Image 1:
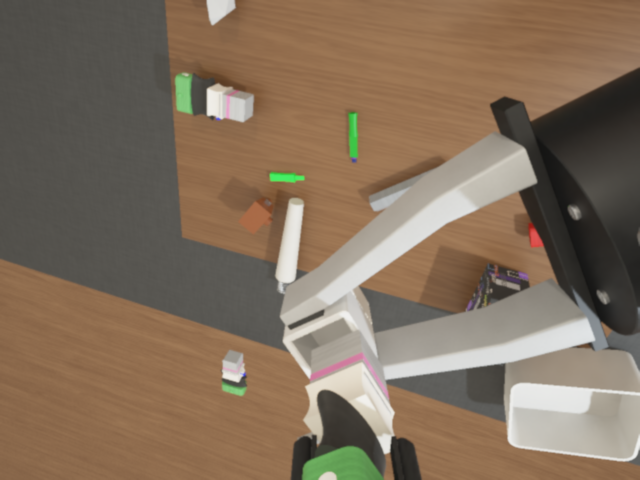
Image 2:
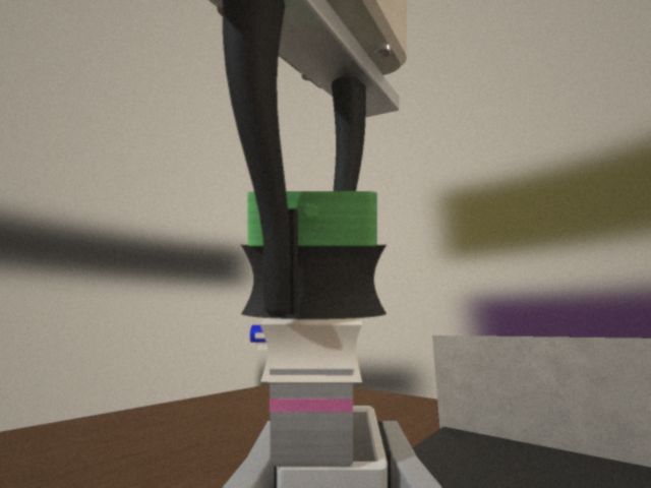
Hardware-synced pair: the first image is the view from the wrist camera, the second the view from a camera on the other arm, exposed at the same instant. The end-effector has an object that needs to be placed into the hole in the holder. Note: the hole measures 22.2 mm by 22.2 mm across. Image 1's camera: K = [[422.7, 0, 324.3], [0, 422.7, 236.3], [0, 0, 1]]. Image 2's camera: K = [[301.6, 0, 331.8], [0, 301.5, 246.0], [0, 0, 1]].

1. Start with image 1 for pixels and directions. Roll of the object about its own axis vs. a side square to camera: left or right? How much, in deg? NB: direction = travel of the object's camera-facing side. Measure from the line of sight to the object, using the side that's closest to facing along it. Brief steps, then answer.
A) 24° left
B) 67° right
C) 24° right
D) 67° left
Across its tip, its midline runs from [325, 366] to [370, 347]
Square to the camera, that would run from [322, 358] to [372, 356]
So it's rolled about 24° left
=> A

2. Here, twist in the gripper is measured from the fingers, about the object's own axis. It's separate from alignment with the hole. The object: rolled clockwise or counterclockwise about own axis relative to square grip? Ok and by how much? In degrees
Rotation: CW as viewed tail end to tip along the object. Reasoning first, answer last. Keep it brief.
Across its tip, its midline runs from [325, 366] to [370, 347]
Square in the fingers, that would run from [322, 357] to [372, 357]
So it's rolled about 30° counterclockwise
=> counterclockwise, 30°

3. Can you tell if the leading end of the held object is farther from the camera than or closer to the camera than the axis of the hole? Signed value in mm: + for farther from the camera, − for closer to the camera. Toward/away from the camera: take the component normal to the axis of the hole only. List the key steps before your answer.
Image 1: tip at [347, 357], hole at [331, 351]
Image 2: tip at [314, 440], hole at [332, 431]
Let g be the gap along the axis, d the offset away from image 1's camera, and s the offset to the right in image 1
s ≈ 6.2 mm
In image 1 it looks 2.1 mm out along the axis: 0.63 g + 0.78 d - 0.02 s = 2.1
In image 2 it looks -5.0 mm across the axis (right is positive): -0.9 d - 0.44 s = -5.0
Solving: g = 0.4 mm, d = 2.5 mm
=> 2.5

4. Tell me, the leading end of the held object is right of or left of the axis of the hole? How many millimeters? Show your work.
Tip at [347, 357], hole at [331, 351]
Gap along the axis ≈ 0.5 mm
Pushed straight in, it lands at [347, 356]
Its miss has a component of 16.3 px right
Scale that way ≈ 2.62 px/mm
Offset = 16.3 / 2.62 = 6.2 mm
=> right, 6.2 mm

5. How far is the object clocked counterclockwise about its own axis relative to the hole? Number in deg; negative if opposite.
0
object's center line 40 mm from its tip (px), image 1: [353, 446]
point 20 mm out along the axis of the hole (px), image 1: [331, 390]
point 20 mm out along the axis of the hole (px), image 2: [332, 364]
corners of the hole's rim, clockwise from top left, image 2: [298, 409], [366, 409], [375, 459], [288, 459]
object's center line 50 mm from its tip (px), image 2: [313, 260]
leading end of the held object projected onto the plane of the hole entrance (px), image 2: [314, 441]

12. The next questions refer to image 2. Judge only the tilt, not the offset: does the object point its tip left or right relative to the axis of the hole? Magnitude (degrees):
0°
